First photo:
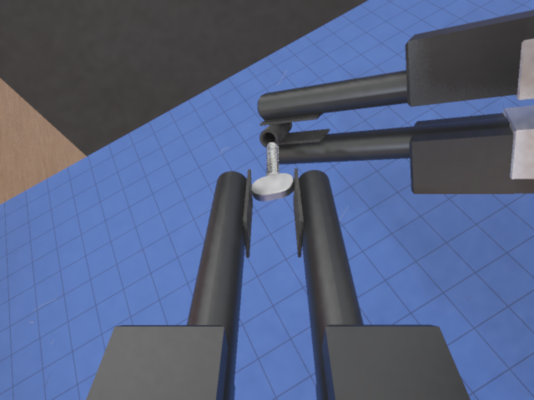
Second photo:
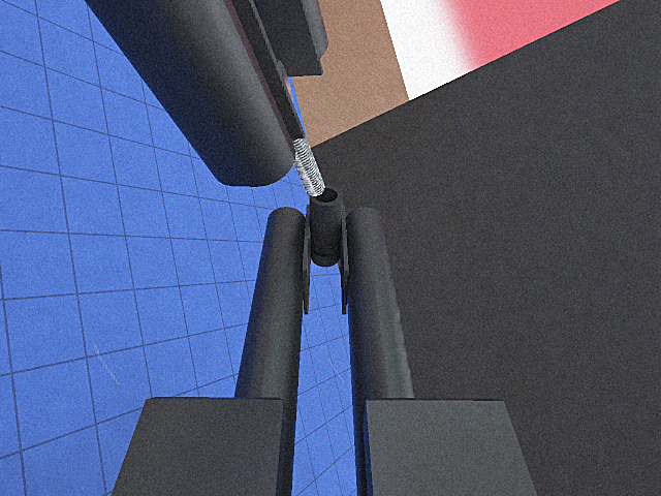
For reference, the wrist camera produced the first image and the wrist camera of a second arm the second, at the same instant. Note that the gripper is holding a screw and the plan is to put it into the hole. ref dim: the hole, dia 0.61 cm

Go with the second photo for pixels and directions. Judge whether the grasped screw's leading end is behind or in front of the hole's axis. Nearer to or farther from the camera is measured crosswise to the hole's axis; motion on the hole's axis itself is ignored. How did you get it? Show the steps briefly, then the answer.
The second photo: leading end at [315, 188], hole at [325, 195]
The first photo: leading end at [272, 147], hole at [268, 139]
Let g be the gap along the axis, d the offset away from the second photo's camera, and s the offset to the right in the second photo
s ≈ -2.6 mm
In the second photo it looks 1.5 mm out along the axis: 0.79 g + 0.61 d + 0.01 s = 1.5
In the first photo it looks 3.5 mm across the axis (down is positive): -0.55 d - 0.84 s = 3.5
Solving: g = 3.8 mm, d = -2.4 mm
Final answer: In front
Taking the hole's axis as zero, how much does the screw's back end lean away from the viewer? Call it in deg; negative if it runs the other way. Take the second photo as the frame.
-16
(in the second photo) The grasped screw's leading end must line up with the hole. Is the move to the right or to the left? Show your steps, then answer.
Leading end at [315, 188], hole at [325, 195]
Gap along the axis ≈ 3.8 mm
Pushed straight in, it lands at [315, 200]
Its miss has a component of 10.4 px to the left
Scale that way ≈ 3.93 px/mm
Offset = 10.4 / 3.93 = 2.6 mm
Final answer: Right
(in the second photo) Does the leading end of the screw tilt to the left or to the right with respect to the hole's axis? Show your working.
Leading end at [315, 188]
10 mm back along its center line: [304, 162]
If it were straight, that would be at [314, 153]
The difference has a component of 10.5 px to the left
At about 4.39 px/mm, that's 10.5 / 4.39 = 2.4 mm
Its back end leans asin(2.4 / 10) = 14° that way, so its leading end points to the right
Final answer: Right
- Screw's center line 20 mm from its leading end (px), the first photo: [272, 173]
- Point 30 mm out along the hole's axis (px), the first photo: [241, 164]
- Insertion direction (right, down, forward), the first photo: [0.34, -0.45, 0.82]
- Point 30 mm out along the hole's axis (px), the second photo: [327, 79]
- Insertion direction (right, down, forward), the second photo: [-0.01, 0.71, 0.71]
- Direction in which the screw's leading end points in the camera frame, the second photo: [0.23, 0.47, 0.85]
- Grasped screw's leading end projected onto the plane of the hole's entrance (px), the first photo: [275, 144]
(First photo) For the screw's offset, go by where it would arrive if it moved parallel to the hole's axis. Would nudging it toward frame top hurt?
No
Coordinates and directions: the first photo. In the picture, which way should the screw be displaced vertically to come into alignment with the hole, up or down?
Up
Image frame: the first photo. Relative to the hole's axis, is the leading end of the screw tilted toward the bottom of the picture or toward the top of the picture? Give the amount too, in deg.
Up, 10°
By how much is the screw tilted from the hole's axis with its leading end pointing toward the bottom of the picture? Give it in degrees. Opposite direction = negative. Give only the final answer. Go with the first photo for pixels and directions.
-10
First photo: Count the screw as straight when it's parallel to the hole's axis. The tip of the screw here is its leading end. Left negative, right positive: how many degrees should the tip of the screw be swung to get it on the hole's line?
18°
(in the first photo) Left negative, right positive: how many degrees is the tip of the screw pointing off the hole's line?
-18°
